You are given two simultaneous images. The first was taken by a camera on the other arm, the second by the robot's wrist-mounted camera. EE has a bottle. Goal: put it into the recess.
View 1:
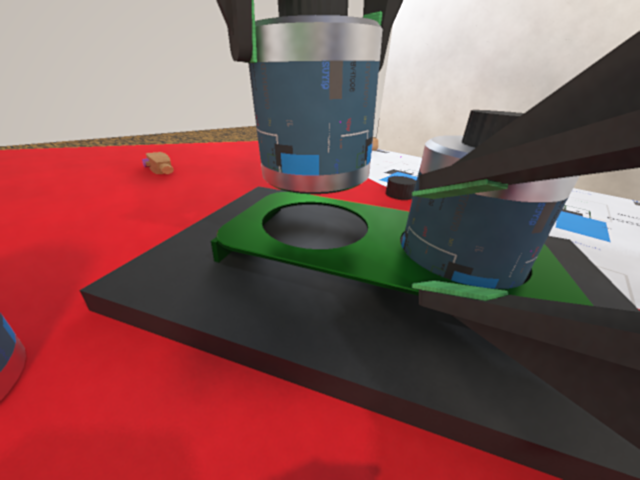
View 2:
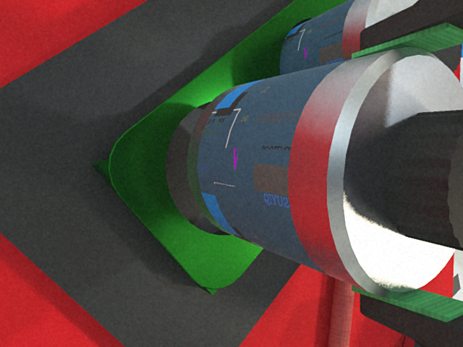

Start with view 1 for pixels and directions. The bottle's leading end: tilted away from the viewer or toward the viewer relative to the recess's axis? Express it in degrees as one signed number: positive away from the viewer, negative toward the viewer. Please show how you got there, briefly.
If it were straight, the bottle would be seen about 74° from end-on
It's seen about 71° from end-on
Its tail end leans 74 - 71 = 3° toward the viewer, so its leading end points away from the viewer
=> 3

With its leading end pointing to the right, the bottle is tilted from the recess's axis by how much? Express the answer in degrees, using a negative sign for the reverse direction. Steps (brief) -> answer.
Leading end at (316, 175)
50 mm back along its center line: (314, 60)
If it were straight, that would be at (321, 61)
The difference has a component of 7.6 px to the left
At about 2.34 px/mm, that's 7.6 / 2.34 = 3.2 mm
Its tail end leans asin(3.2 / 50) = 4° that way, so its leading end points to the right
=> 4

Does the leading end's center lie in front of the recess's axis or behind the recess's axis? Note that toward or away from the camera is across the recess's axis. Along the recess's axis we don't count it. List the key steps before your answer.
View 1: leading end at (316, 175), recess at (315, 221)
View 2: leading end at (253, 161), recess at (229, 167)
Let g be the gap along the axis, d the offset away from view 1's camera, and s the offset to the right in view 1
s ≈ -0.8 mm
In view 1 it looks 23.9 mm out along the axis: 0.9 g + 0.43 d = 23.9
In view 2 it looks 8.8 mm out along the axis: 0.53 g - 0.71 d + 0.46 s = 8.8
Solving: g = 24.1 mm, d = 5.1 mm
=> behind
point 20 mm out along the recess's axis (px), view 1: (317, 186)
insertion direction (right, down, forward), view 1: [-0.05, 0.87, 0.49]
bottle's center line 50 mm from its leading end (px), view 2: (373, 171)
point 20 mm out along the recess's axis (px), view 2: (257, 167)
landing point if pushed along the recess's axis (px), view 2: (219, 162)
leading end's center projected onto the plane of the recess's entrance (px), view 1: (314, 217)
